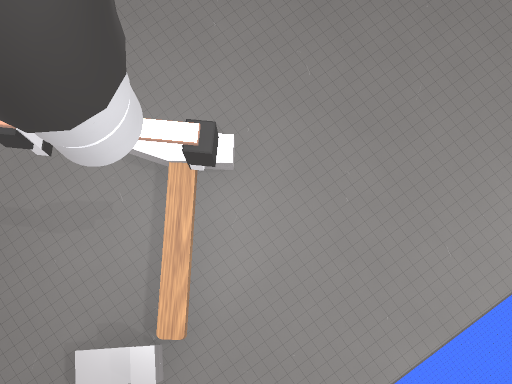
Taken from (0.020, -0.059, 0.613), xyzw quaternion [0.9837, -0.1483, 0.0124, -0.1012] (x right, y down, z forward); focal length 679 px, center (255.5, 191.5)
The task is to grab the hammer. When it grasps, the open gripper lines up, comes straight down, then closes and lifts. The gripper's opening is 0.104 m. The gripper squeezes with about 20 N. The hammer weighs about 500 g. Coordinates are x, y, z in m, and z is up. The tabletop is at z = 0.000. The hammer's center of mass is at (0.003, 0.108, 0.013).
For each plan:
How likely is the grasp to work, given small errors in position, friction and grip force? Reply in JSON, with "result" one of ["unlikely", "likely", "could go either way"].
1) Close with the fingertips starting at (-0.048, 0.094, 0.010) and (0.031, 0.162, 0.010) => {"result": "likely"}
